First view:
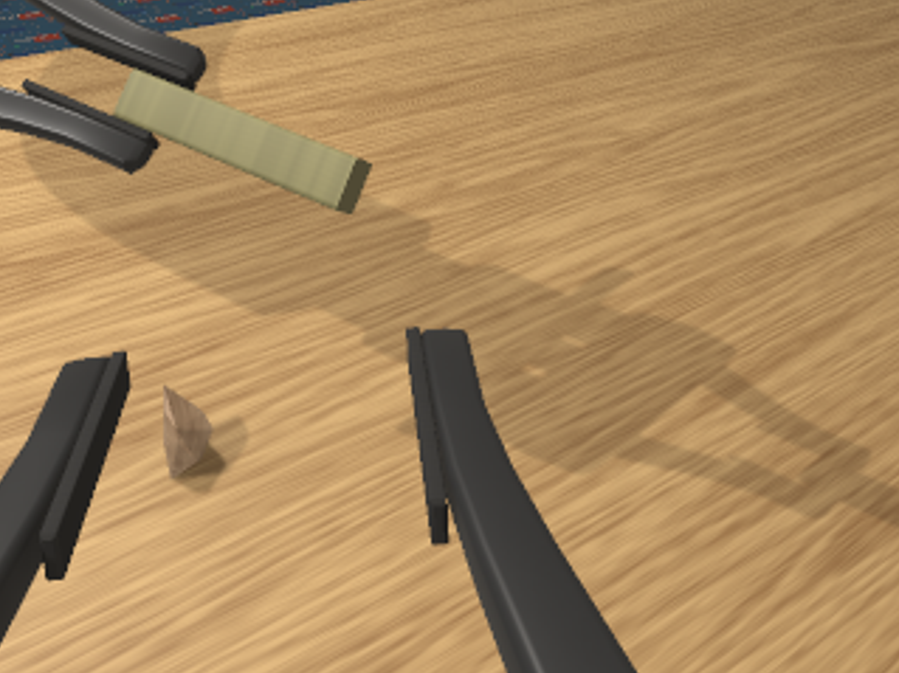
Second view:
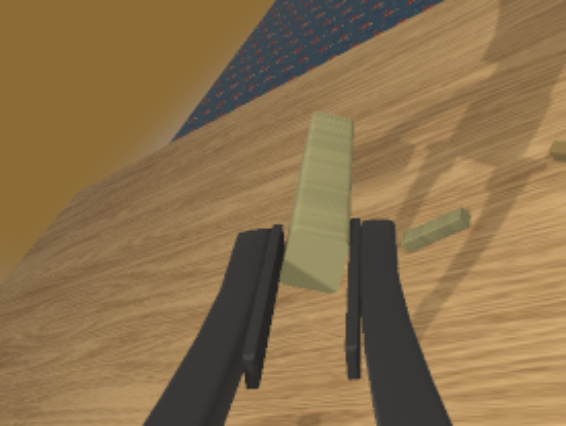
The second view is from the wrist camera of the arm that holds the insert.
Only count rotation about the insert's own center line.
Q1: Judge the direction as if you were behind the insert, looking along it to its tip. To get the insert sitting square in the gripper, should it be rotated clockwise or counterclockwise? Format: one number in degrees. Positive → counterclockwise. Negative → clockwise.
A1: +18
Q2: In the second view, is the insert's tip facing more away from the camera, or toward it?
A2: away
